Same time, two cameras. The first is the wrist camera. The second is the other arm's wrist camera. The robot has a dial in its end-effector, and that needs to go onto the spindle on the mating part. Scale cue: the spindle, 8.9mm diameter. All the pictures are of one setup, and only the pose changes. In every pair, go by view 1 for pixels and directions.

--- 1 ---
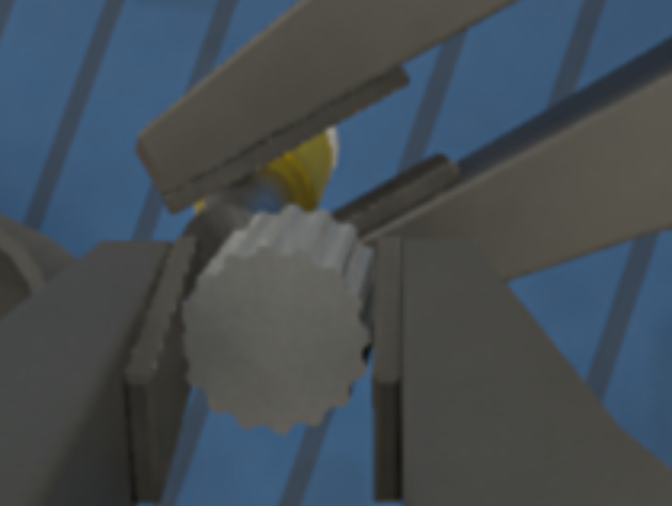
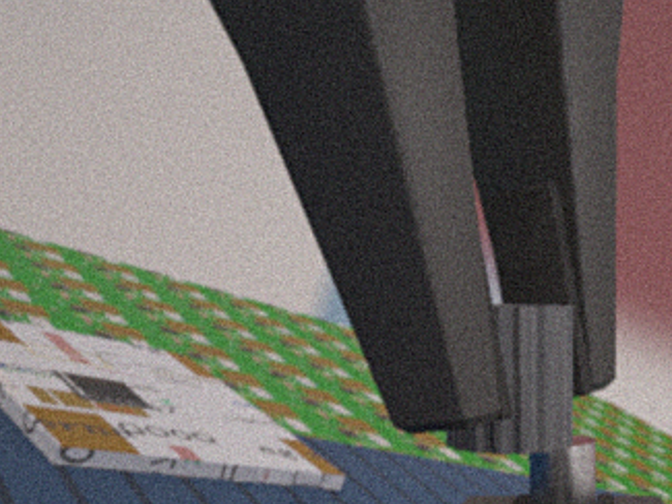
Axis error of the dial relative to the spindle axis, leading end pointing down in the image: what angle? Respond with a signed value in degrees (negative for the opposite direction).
0
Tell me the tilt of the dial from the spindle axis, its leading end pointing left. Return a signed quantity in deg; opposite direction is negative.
-2
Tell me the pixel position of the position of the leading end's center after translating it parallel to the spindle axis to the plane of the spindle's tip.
x=299, y=287

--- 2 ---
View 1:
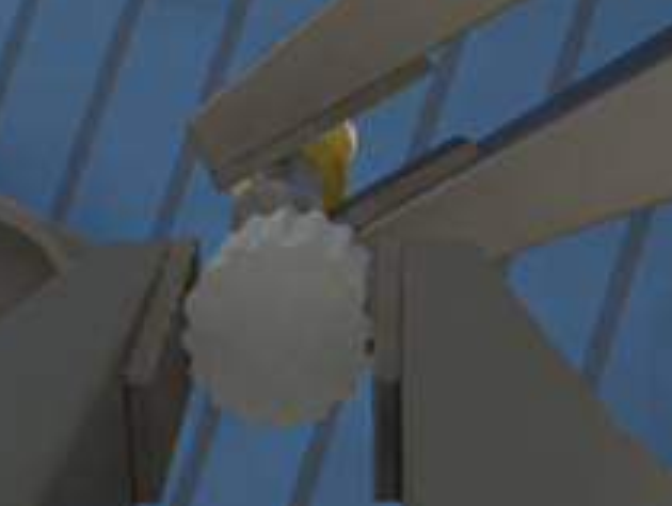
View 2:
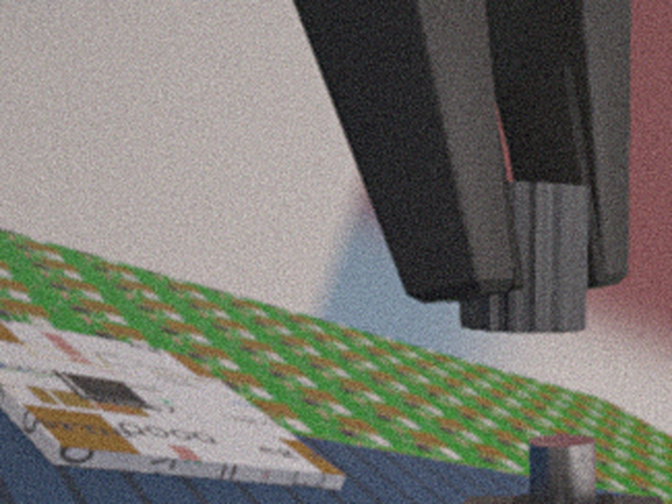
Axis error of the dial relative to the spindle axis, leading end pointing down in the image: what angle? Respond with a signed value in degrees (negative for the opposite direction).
2
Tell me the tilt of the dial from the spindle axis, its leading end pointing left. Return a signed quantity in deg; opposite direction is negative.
0
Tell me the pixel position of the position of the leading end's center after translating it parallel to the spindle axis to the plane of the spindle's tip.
x=302, y=256
